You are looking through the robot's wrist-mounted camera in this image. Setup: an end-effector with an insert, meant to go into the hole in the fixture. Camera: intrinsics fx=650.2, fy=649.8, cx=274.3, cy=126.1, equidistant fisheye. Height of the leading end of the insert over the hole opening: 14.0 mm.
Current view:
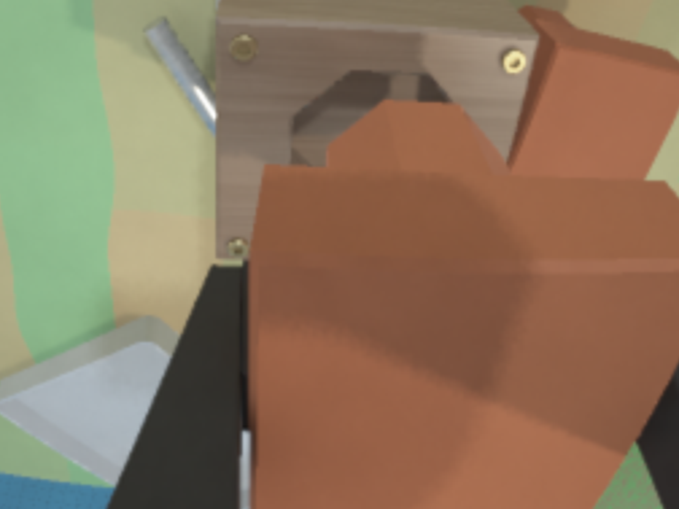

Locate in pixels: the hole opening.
(378, 153)
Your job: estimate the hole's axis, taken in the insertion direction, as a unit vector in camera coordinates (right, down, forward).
[-0.02, -0.52, 0.85]
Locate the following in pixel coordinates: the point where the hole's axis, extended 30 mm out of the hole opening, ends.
(403, 246)
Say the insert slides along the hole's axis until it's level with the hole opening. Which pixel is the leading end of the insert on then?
(398, 143)
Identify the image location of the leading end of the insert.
(411, 182)
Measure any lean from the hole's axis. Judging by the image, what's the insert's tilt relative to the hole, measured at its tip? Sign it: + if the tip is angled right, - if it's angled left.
3°
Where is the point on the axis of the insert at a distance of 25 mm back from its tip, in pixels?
(429, 257)
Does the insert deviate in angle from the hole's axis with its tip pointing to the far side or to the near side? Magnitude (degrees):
far side, 8°
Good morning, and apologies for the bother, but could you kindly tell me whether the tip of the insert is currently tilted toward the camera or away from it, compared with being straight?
Away
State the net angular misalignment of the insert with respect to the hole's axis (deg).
8°
